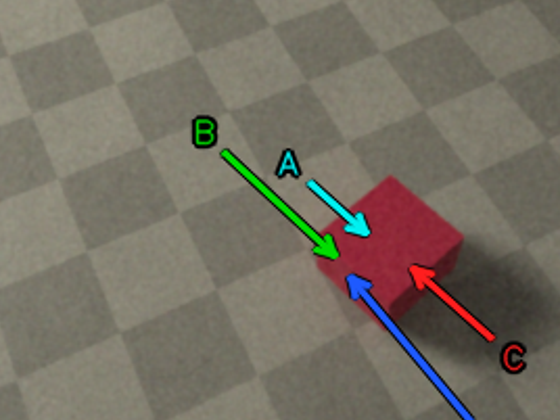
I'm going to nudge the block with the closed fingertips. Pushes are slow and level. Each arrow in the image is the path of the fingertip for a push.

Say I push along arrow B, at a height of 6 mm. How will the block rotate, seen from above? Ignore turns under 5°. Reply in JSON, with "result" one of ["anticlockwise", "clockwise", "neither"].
{"result": "anticlockwise"}
